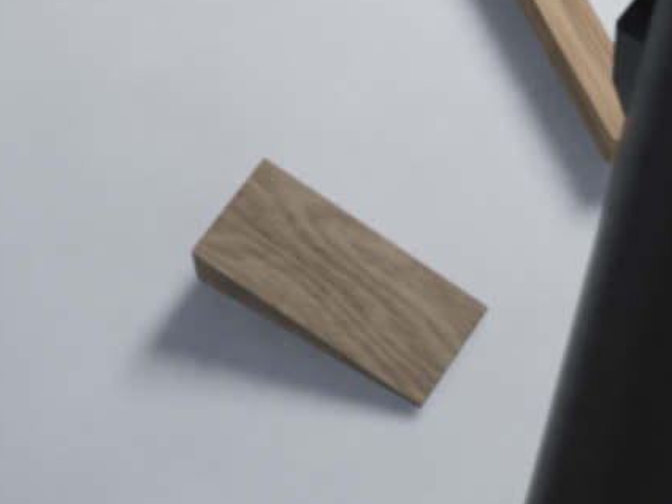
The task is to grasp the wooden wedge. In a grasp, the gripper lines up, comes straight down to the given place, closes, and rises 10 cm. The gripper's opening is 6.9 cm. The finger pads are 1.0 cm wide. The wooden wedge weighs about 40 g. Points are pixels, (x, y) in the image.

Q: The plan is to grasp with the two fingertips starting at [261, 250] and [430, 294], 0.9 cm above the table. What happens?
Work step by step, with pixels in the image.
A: Way in: a finger hits the wooden wedge at [251, 224].
Answer: A finger hits the wooden wedge on the way in.
